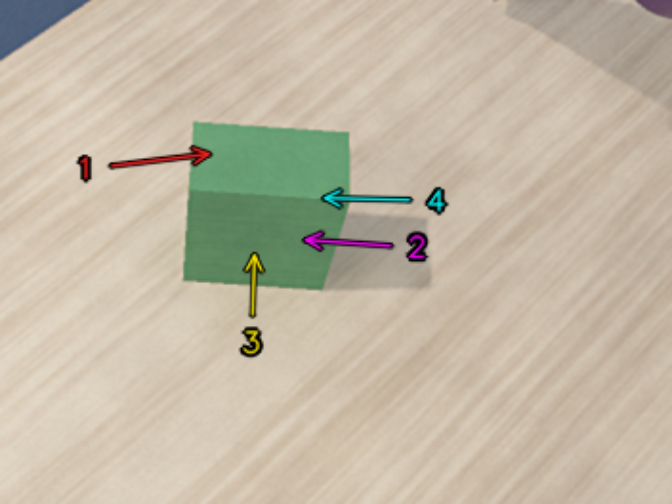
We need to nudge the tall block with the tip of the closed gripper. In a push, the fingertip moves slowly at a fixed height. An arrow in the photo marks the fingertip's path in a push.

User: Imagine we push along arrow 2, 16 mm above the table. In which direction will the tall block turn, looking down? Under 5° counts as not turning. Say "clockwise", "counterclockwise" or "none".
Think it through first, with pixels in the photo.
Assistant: The push goes from [390, 245] to [305, 239].
In the photo, it goes mostly left.
The center of mass is at [261, 210]. Projected to the push's height, it's at [256, 236].
The push's line passes through the center of mass.
Pushing left, through the center of mass, slides it with almost no turn.
Answer: none
